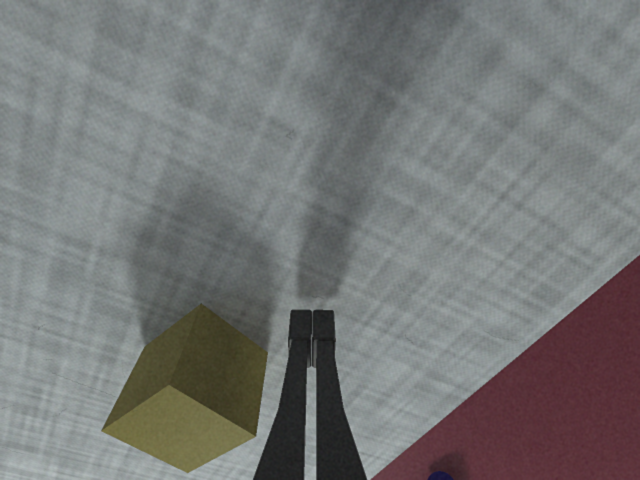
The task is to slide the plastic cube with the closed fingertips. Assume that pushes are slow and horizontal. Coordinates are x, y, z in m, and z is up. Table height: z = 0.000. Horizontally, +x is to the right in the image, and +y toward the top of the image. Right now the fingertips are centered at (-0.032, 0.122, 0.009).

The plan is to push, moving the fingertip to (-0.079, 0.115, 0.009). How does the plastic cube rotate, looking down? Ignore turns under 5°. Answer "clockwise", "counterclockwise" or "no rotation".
counterclockwise

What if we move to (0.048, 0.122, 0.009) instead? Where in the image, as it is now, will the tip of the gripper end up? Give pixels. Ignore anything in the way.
(527, 322)

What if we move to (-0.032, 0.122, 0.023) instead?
(311, 354)
